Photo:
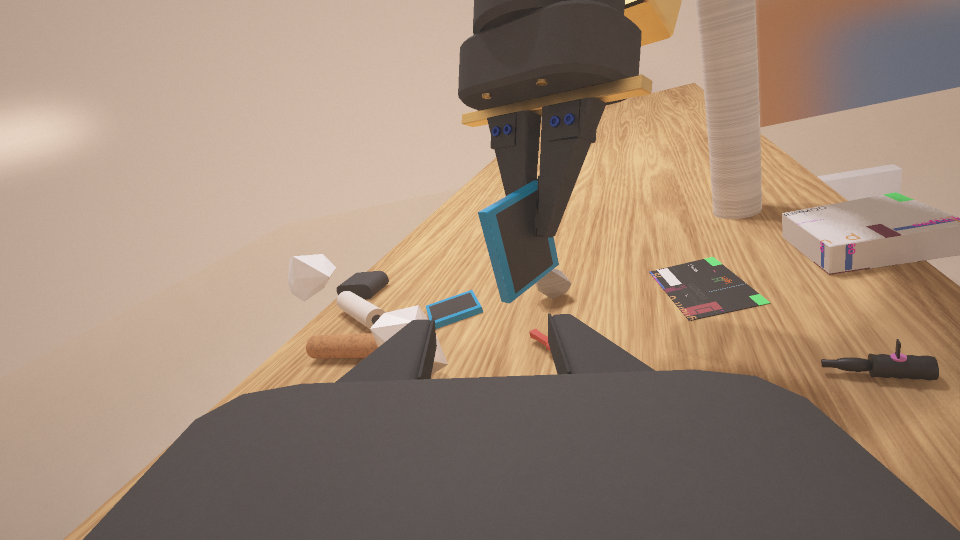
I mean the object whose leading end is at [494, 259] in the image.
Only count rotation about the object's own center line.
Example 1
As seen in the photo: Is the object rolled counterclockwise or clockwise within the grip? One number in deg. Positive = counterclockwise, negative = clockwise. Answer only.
-2
